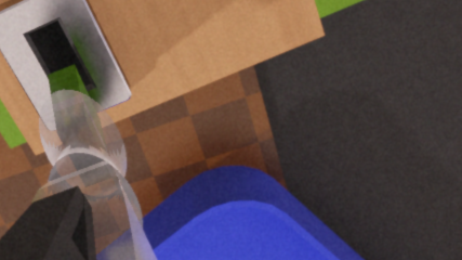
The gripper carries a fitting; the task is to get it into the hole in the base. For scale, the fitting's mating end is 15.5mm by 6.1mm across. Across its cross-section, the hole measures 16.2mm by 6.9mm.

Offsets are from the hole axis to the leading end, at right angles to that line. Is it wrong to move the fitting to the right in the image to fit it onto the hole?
Yes
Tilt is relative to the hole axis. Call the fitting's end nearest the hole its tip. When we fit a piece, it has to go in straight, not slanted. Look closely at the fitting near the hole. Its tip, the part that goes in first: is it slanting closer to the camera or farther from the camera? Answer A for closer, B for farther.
A
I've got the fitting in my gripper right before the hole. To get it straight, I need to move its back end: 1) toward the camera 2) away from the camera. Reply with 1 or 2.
1
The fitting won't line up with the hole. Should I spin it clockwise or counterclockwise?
Spin it 4° counterclockwise.
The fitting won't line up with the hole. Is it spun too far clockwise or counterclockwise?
It's spun 4° too far clockwise.
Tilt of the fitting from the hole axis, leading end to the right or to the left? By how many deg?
left, 6°
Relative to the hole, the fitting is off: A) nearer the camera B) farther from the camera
B
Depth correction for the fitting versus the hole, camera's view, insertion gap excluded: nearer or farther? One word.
nearer
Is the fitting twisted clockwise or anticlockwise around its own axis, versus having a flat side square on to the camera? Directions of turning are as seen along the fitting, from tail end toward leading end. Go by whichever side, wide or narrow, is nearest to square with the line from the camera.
anticlockwise
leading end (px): (74, 95)
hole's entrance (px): (60, 61)
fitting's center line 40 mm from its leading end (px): (99, 223)
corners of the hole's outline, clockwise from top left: (28, 35), (58, 22), (91, 85), (63, 97)
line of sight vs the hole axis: 27°
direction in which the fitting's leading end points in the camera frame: [-0.14, -0.70, 0.70]
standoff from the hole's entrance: 1.6 mm
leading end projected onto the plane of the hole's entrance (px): (74, 92)
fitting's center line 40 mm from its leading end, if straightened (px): (77, 209)
